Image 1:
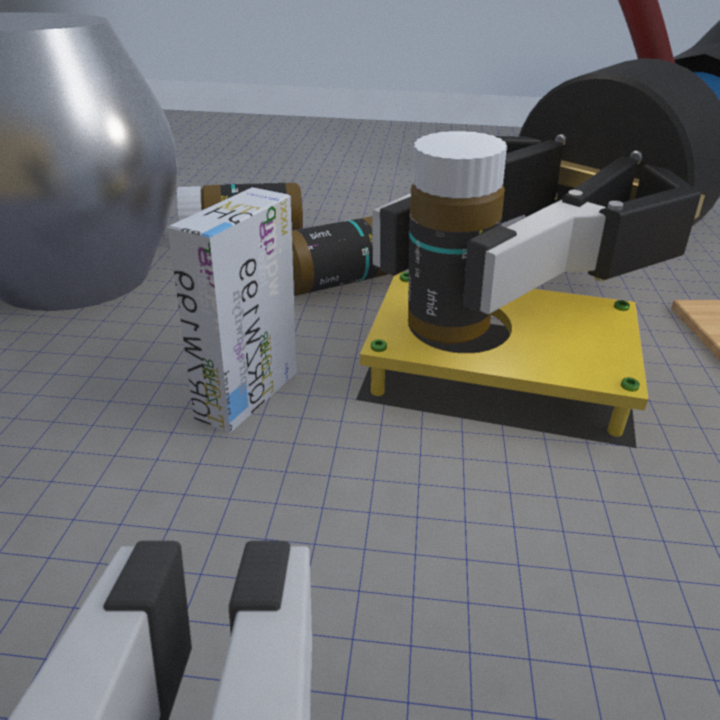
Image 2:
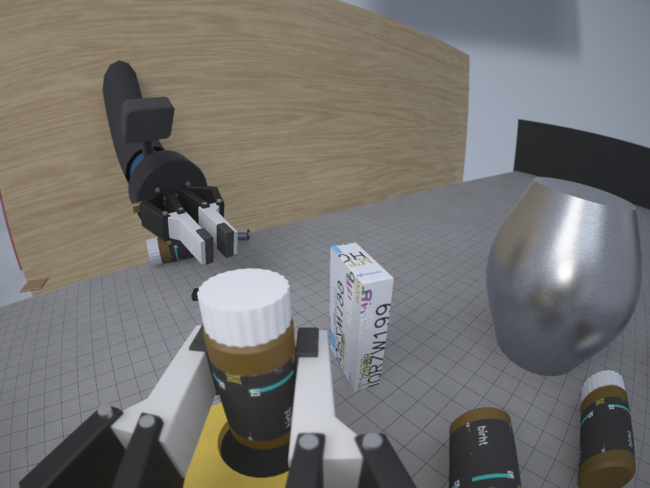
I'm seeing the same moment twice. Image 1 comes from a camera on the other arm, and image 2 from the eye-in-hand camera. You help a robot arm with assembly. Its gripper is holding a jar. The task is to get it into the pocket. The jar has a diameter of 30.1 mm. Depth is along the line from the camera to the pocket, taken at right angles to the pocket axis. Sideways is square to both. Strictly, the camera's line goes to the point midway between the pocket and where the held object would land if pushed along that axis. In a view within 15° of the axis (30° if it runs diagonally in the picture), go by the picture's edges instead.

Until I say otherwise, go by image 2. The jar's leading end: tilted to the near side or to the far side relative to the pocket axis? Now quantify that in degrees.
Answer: Far side, 1°
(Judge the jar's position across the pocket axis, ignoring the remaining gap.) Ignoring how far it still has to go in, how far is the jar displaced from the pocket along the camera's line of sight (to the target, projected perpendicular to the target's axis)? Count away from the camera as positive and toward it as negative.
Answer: +6.0 mm
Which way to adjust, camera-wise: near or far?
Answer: Near.
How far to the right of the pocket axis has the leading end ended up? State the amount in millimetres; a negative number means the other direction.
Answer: 2.6
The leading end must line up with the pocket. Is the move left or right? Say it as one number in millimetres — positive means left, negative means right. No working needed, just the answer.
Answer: 2.6
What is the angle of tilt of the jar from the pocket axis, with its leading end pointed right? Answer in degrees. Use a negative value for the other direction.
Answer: -2
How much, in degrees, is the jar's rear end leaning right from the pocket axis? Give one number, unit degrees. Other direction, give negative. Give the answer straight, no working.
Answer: 2
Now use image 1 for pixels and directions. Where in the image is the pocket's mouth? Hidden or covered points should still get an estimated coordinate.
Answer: (459, 322)
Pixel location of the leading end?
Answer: (448, 324)
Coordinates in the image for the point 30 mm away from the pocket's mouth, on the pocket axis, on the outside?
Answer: (467, 251)
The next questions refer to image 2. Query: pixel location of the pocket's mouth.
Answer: (263, 438)
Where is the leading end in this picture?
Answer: (265, 423)
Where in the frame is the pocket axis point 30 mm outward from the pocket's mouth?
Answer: (249, 390)
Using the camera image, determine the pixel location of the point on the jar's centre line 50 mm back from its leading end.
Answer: (248, 330)
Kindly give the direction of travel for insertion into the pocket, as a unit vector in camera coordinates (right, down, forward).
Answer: [0.04, 0.95, 0.32]
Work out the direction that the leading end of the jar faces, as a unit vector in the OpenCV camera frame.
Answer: [0.00, 0.94, 0.33]
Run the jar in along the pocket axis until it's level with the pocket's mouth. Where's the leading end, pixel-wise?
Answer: (266, 426)
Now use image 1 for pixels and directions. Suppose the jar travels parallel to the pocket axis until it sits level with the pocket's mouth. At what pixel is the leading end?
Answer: (447, 329)
